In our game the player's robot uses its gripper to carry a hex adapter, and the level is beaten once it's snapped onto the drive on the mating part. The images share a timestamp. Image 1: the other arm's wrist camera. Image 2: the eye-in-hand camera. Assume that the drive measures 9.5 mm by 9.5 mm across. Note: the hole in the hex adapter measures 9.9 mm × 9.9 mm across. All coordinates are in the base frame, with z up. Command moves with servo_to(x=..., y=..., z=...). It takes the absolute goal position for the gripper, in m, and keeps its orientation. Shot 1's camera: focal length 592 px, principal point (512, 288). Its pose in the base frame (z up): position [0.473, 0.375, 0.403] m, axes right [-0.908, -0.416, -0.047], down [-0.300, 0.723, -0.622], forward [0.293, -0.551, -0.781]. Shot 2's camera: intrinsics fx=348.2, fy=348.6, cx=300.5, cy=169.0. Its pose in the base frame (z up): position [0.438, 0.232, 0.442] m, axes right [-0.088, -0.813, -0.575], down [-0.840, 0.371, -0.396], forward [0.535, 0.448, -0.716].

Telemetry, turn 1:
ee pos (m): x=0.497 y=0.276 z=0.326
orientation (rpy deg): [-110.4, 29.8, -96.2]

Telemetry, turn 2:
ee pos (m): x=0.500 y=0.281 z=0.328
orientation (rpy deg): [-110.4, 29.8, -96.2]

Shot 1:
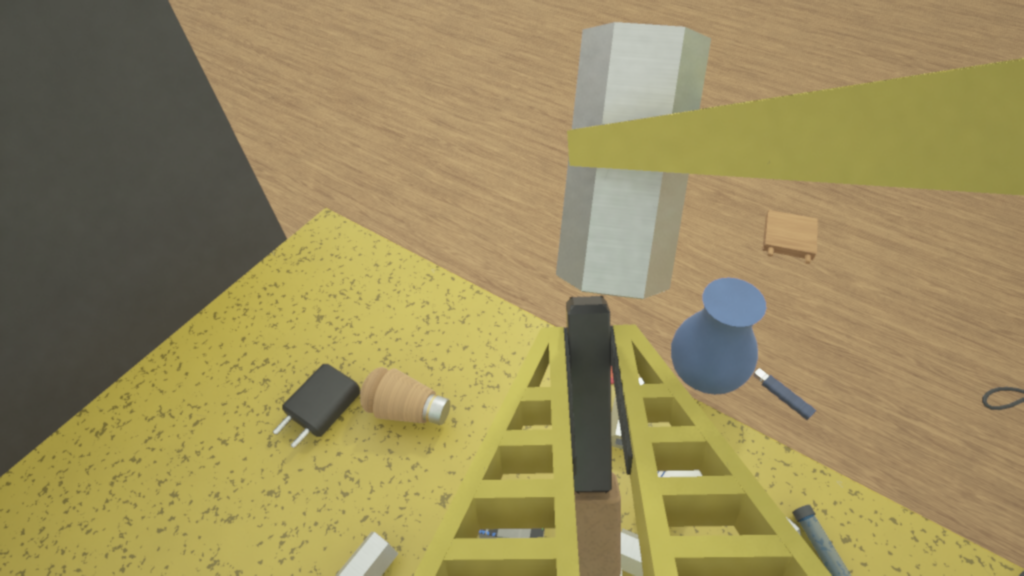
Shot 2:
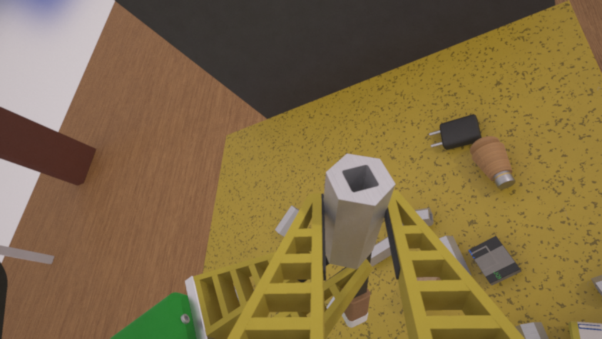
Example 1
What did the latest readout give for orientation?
[-110.4, 29.8, -96.2]

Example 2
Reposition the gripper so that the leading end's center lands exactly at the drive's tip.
servo_to(x=0.505, y=0.279, z=0.317)
